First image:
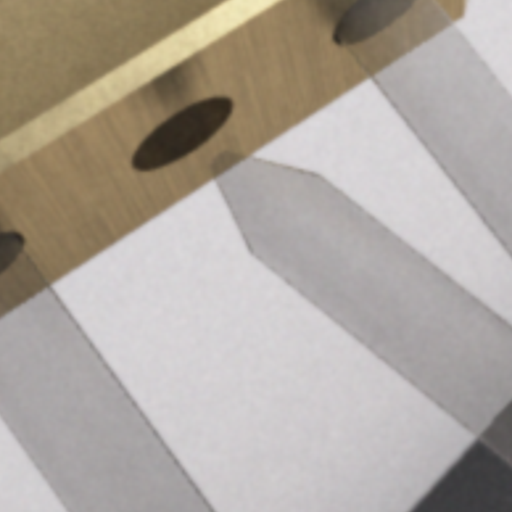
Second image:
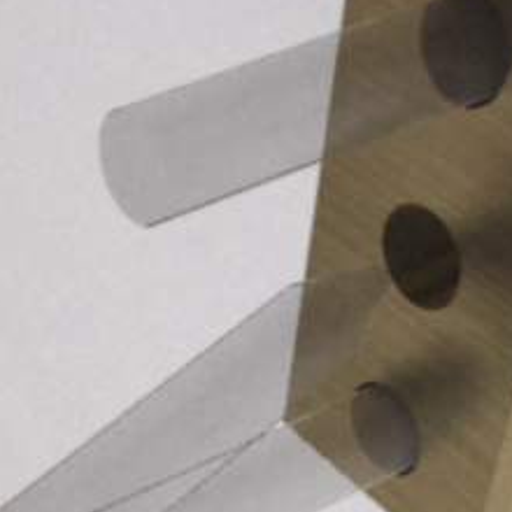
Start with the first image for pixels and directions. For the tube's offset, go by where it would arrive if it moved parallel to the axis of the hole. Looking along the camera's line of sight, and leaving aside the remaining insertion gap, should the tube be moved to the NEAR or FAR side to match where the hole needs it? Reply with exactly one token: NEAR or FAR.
NEAR

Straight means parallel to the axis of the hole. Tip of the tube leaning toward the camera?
No

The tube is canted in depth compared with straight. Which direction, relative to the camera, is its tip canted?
Away from the camera

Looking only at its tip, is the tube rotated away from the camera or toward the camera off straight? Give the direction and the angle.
Away from the camera, 6.0°

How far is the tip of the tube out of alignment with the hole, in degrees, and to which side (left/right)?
12.6 degrees, left

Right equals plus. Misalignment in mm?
1.0 mm
